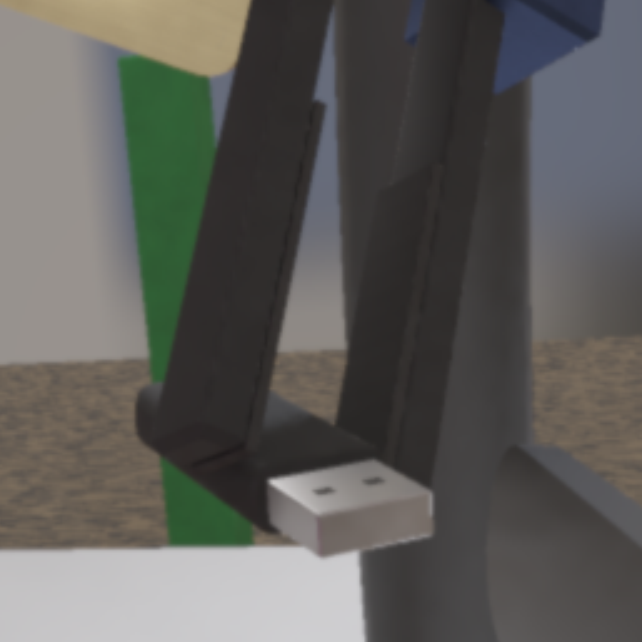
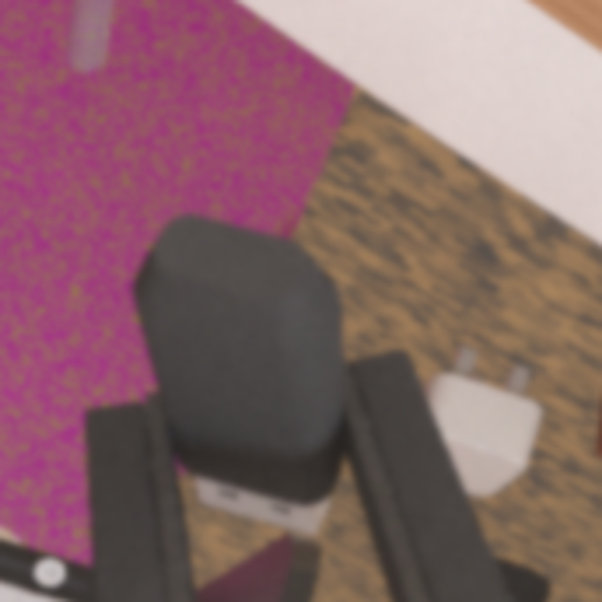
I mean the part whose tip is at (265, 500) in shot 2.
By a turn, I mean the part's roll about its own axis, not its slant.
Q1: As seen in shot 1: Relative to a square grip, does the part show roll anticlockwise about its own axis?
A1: Yes

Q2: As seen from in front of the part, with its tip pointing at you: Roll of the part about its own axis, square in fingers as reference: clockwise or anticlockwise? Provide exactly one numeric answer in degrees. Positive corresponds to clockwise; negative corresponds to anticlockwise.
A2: -31
